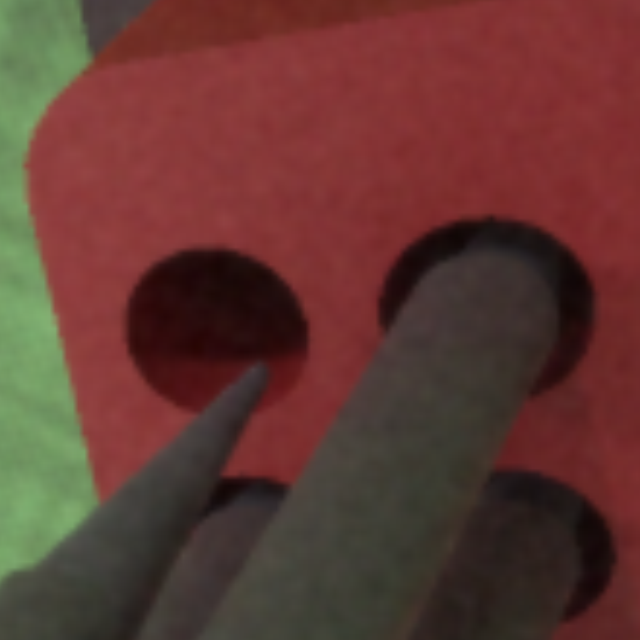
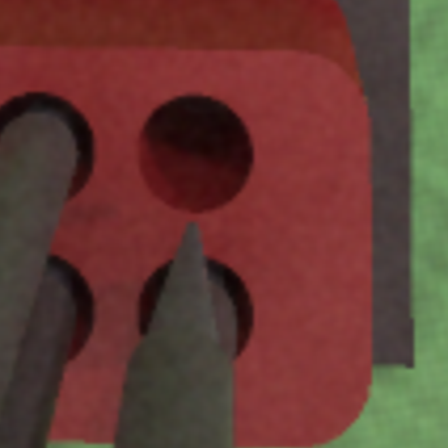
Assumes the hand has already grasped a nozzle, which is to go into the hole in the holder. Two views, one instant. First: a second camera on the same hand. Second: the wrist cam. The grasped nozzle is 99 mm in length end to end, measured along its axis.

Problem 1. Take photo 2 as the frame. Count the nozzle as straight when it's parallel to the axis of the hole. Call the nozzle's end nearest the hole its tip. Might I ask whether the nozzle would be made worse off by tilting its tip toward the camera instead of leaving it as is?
No
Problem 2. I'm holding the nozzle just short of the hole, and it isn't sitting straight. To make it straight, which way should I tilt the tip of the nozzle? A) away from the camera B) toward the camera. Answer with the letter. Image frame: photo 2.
B
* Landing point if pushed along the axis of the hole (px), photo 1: [291, 329]
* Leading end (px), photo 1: [260, 374]
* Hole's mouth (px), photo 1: [214, 335]
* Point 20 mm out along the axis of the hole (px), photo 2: [188, 224]
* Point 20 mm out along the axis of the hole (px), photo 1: [121, 460]
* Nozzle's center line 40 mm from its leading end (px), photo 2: [176, 408]
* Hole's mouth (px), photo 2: [195, 153]
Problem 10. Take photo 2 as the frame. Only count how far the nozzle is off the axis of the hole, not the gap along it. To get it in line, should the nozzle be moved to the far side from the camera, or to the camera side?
To the camera side, 6.1 mm.
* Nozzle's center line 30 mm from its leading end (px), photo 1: [94, 589]
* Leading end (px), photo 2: [192, 228]
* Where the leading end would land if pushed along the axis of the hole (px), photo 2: [194, 202]
